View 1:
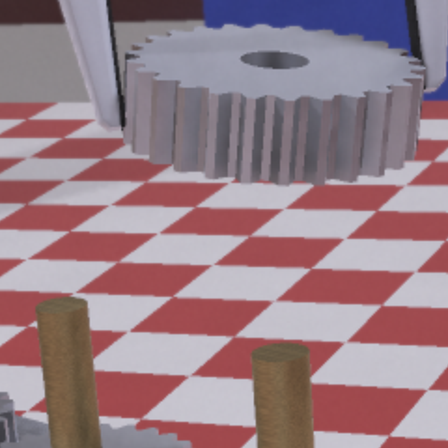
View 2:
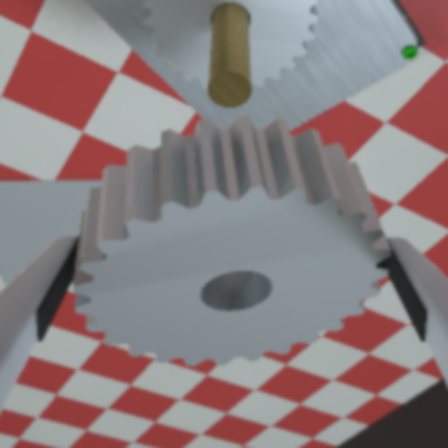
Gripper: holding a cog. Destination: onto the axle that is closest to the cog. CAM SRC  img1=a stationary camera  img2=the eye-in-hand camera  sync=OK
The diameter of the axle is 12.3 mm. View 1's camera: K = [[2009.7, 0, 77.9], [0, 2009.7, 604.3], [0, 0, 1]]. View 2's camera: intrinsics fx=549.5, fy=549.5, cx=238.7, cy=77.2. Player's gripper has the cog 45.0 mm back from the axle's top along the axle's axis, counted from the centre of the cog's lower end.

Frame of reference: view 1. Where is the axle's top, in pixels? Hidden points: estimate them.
(280, 352)

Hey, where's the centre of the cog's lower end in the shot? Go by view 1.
(268, 140)

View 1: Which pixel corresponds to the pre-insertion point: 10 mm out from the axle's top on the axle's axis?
(277, 306)

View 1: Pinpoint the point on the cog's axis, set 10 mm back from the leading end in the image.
(272, 91)

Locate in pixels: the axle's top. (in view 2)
(229, 90)

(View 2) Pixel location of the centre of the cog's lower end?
(227, 220)

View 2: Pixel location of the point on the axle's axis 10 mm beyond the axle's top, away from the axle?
(229, 112)

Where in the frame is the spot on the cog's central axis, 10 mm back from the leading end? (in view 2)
(233, 262)

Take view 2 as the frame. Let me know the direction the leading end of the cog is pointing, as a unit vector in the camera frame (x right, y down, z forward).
[-0.12, -0.62, 0.78]

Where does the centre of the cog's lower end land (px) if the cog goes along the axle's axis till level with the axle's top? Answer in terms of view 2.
(229, 94)

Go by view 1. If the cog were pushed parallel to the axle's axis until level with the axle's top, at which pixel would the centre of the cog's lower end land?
(281, 354)

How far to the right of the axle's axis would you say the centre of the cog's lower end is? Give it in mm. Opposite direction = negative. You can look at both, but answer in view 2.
0.0

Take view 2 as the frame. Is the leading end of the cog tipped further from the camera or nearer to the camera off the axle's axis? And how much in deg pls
4.5 deg nearer

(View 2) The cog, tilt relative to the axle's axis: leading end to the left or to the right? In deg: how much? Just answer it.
6.8 deg left

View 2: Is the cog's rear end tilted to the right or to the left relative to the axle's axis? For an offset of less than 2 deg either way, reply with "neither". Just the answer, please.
Right

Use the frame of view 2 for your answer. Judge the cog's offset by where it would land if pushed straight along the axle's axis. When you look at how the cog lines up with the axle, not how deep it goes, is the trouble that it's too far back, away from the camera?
Yes

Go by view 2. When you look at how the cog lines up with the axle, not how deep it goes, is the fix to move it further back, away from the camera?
No
